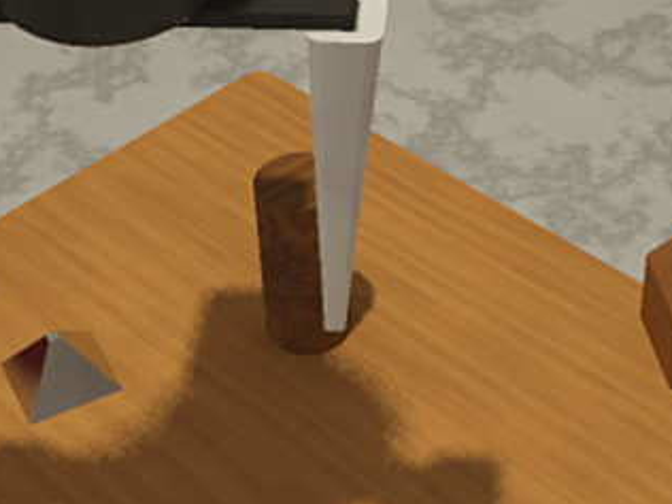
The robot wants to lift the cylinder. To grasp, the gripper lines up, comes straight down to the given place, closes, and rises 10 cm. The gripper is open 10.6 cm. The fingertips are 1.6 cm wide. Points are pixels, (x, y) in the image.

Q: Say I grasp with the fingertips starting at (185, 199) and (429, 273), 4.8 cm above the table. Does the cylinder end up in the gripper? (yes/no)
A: yes
